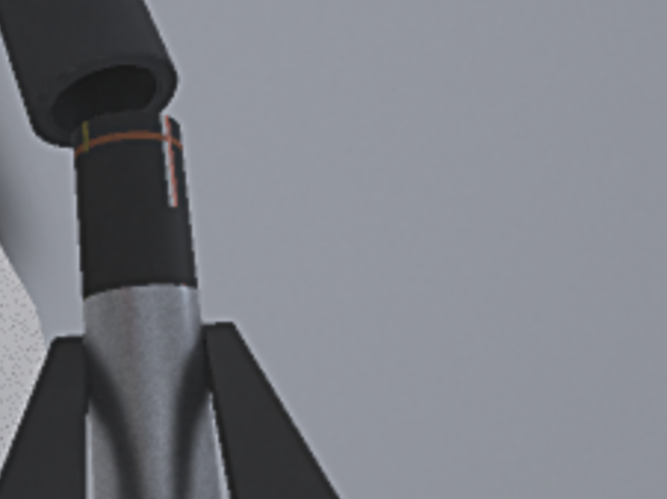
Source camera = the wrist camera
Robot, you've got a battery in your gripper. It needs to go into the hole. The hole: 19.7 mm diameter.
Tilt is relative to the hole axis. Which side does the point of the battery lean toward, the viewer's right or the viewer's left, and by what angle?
The viewer's right, 16°
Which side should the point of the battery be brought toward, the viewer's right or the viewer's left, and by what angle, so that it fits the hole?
The viewer's left, 16°
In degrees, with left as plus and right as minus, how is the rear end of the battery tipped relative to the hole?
+16°
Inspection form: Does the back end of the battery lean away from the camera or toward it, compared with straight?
The back end leans 8° away from the camera.
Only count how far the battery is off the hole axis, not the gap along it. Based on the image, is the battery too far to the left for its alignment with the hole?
No
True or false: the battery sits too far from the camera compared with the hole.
False
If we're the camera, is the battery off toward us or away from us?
toward us
